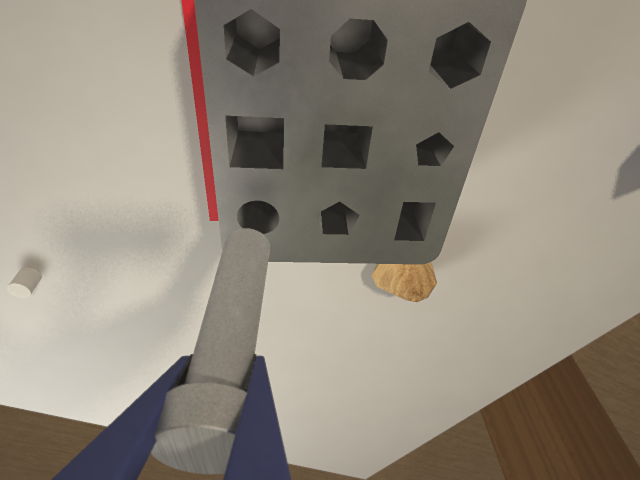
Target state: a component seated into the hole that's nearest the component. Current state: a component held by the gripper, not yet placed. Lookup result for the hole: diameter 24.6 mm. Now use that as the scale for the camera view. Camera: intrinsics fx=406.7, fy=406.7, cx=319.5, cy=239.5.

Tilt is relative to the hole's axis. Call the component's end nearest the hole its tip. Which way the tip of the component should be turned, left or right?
It should be turned to the left.
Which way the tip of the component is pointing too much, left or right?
It points too much to the right.
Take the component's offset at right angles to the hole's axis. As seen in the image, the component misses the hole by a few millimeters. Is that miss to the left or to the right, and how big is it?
To the left, 3.7 mm
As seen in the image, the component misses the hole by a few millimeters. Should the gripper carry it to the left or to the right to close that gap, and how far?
To the right, 3.7 mm
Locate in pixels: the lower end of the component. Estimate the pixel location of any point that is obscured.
[248, 243]
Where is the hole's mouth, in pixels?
[258, 218]
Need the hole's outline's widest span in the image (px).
43
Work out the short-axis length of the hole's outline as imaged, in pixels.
34
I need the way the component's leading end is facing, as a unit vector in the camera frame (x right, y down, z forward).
[0.00, -0.63, 0.77]
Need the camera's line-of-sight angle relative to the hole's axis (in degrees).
37
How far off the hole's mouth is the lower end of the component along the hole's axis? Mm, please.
25.9 mm
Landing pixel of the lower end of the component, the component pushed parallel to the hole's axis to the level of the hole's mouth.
[252, 214]
